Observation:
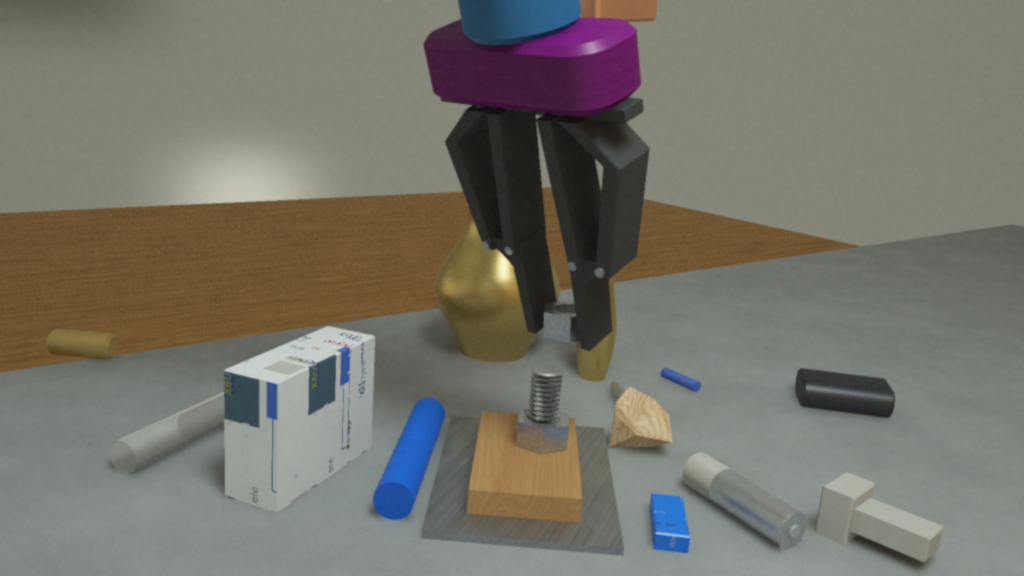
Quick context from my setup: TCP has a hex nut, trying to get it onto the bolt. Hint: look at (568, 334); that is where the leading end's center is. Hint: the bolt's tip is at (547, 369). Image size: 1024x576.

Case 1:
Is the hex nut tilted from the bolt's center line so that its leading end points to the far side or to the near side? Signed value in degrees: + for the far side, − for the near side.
1
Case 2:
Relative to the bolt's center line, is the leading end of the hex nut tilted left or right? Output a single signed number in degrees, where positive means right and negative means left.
3
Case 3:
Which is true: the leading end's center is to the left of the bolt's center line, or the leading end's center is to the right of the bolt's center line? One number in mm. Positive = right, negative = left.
9.1
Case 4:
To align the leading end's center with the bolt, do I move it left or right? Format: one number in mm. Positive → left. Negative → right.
9.1
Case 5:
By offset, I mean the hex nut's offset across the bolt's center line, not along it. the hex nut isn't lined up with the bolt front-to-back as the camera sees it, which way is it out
back, away from the camera
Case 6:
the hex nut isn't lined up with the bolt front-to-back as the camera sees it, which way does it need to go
forward, toward the camera
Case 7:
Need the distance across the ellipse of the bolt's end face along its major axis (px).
29 px
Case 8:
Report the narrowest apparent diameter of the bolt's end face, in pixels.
10 px
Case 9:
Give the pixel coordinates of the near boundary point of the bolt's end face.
(546, 374)
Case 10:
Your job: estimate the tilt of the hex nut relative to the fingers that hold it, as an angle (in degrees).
18 degrees
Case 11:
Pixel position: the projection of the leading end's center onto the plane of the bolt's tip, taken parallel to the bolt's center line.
(566, 363)
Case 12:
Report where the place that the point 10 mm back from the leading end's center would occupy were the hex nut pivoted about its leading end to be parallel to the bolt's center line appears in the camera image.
(570, 315)
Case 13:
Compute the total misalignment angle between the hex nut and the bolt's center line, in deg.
4 degrees
